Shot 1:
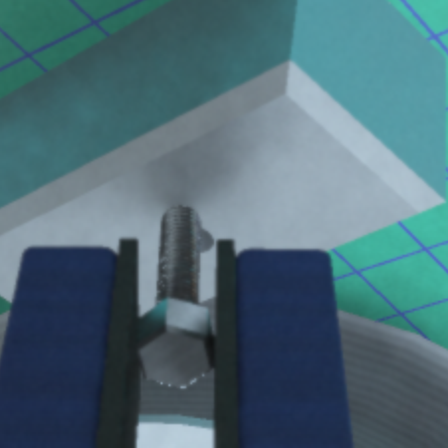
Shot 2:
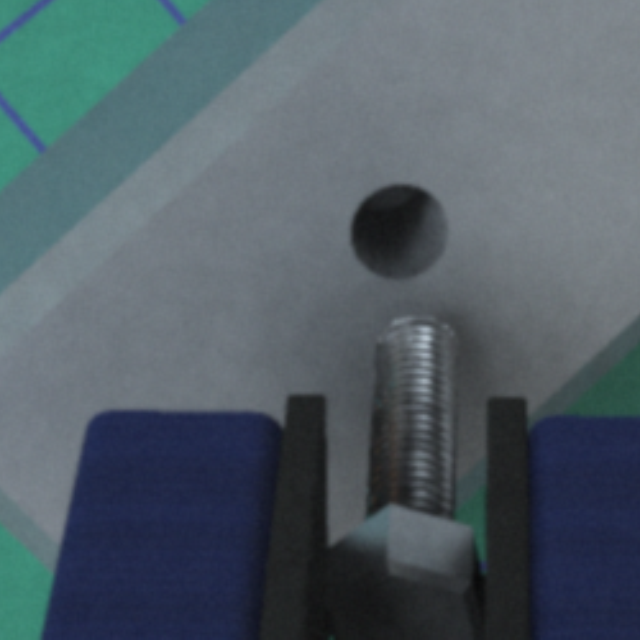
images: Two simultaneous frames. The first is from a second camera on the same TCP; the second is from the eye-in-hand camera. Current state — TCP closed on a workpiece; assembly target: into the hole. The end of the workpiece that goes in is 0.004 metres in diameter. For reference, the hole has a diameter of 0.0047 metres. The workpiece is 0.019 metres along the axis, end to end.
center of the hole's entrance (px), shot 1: (191, 239)
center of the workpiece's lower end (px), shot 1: (181, 220)
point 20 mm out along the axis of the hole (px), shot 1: (158, 424)
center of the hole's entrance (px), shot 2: (399, 232)
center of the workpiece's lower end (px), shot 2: (417, 347)
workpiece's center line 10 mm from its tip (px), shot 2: (411, 488)
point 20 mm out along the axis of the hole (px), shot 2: (446, 389)
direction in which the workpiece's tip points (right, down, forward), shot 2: [0.00, -0.40, 0.92]
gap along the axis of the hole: 2 mm
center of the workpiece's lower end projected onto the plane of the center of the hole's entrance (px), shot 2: (414, 335)
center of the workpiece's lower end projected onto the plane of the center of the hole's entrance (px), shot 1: (183, 207)
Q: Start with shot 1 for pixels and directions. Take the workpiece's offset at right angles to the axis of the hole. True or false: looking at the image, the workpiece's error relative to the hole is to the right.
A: False
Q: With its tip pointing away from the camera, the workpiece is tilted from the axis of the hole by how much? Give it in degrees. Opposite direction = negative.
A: +17
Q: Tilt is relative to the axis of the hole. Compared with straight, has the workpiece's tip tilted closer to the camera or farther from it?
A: Farther from the camera.
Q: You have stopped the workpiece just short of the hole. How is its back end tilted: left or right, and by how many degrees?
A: Right, 5°
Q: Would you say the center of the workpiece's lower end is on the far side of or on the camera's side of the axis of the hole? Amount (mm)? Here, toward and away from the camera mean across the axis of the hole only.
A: 5 mm to the camera's side
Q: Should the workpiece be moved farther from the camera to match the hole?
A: Yes
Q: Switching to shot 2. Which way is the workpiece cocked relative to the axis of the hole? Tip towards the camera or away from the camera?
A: towards
